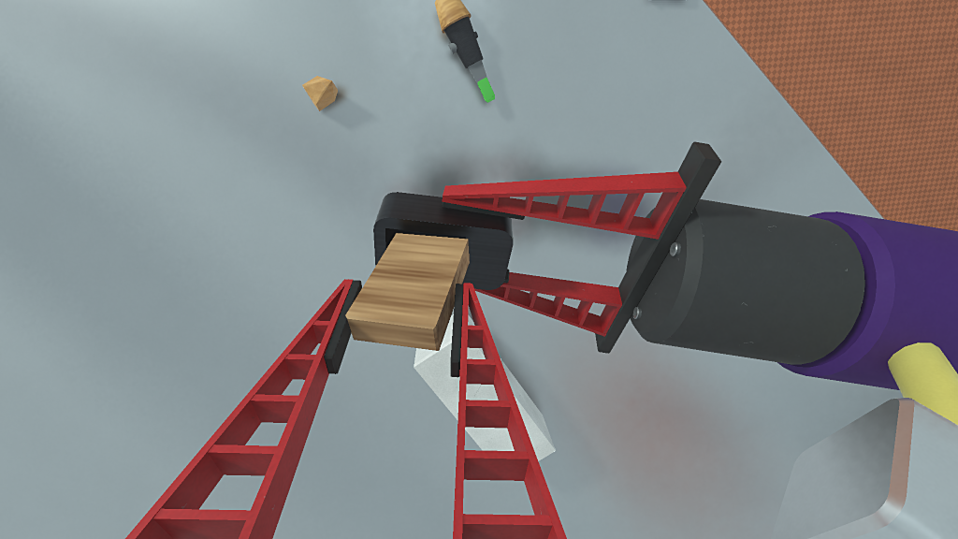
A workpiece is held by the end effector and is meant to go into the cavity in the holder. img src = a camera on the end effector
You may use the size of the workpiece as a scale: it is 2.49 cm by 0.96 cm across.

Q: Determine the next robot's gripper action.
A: Swing the workpiece's tail end 11° right, pivoting on its tip. Twist it 10° clockwise, as seen from its tail end. Move the workpiece 2.9 mm left and 4.8 mm to the far side. Then push it straight in.
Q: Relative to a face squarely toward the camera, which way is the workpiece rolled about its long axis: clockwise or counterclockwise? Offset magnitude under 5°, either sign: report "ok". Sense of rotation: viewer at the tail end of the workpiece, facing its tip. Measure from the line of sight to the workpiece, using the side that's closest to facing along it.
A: Counterclockwise
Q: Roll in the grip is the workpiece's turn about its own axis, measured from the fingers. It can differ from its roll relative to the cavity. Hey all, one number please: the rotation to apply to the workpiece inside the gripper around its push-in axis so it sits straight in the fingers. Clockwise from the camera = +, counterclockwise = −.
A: 5°
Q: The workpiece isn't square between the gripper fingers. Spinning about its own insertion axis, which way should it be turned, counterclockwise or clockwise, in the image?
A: clockwise
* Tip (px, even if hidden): (433, 246)
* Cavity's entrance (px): (425, 246)
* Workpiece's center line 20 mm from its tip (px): (415, 284)
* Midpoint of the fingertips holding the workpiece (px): (409, 289)
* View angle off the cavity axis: 40°
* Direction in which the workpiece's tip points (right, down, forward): [0.19, -0.62, 0.76]
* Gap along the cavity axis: 5.0 mm
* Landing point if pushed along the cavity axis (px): (434, 237)
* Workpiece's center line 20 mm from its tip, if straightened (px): (427, 288)
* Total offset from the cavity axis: 5.6 mm
